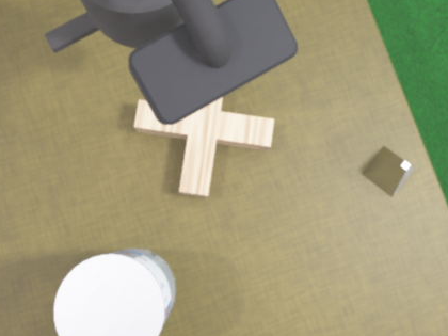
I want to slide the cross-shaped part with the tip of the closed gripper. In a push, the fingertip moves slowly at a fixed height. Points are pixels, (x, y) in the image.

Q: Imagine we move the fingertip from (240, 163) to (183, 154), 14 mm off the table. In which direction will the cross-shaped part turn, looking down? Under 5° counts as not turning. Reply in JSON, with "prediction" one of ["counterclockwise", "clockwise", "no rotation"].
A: {"prediction": "clockwise"}
